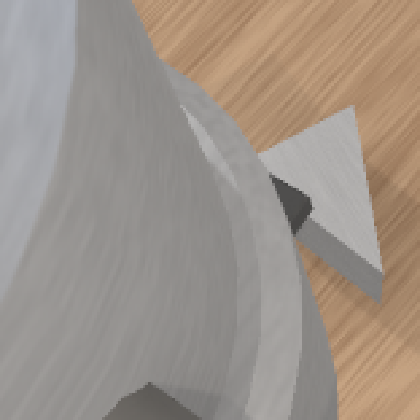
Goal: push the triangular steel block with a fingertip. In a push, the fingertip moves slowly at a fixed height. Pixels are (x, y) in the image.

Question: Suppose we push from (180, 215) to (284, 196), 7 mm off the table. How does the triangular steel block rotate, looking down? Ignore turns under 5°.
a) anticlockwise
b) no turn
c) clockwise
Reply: c
